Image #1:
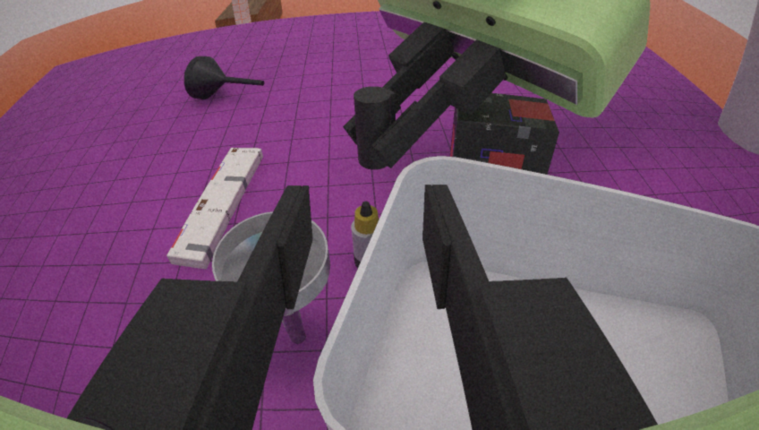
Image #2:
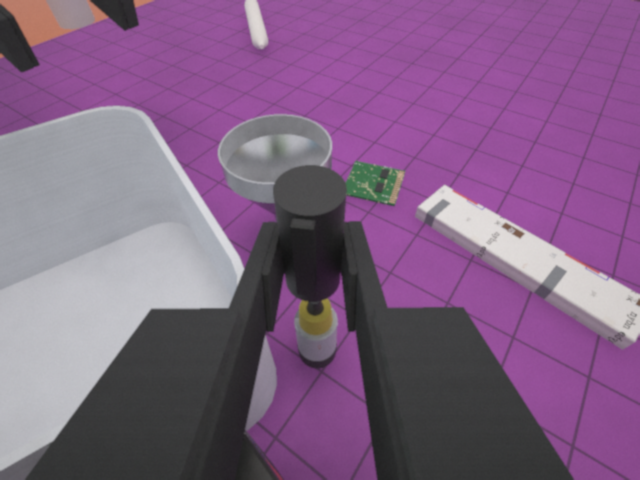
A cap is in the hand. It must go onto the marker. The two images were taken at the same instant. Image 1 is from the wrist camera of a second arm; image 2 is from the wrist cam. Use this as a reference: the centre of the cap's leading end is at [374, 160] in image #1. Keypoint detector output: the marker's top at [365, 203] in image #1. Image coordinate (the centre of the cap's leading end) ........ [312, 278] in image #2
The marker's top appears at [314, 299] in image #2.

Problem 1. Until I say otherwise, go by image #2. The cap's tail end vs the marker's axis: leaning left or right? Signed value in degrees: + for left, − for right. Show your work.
Lower end at [312, 278]
30 mm back along its center line: [310, 206]
If it were straight, that would be at [309, 206]
The difference has a component of 1.4 px right
At about 4.34 px/mm, that's 1.4 / 4.34 = 0.3 mm
Its tail end leans asin(0.3 / 30) = 1° that way, so its lower end points left
Answer: -1
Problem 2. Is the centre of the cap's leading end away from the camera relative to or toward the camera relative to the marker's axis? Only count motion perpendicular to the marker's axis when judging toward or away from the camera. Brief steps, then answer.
Image #2: lower end at [312, 278], marker at [314, 299]
Image #1: lower end at [374, 160], marker at [365, 203]
Let g be the gap along the axis, d the offset away from image #2's camera, and s the offset to the right in image #2
s ≈ -0.2 mm
In image #2 it looks 6.0 mm out along the axis: 0.5 g + 0.87 d = 6.0
In image #1 it looks 20.8 mm out along the axis: 0.73 g - 0.43 d + 0.53 s = 20.8
Solving: g = 24.4 mm, d = -7.1 mm
Answer: Toward
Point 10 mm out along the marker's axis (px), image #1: [364, 189]
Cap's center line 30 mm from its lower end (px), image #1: [372, 105]
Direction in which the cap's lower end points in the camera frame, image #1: [0.04, 0.72, 0.69]
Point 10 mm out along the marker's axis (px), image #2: [313, 284]
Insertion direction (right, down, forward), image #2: [0.02, 0.62, 0.78]
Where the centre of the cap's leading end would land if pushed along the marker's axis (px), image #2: [315, 317]
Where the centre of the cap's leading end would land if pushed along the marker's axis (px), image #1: [376, 197]
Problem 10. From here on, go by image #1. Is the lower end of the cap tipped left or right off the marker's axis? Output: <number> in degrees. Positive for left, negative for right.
0
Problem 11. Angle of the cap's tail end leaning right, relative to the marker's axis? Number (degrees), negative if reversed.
0
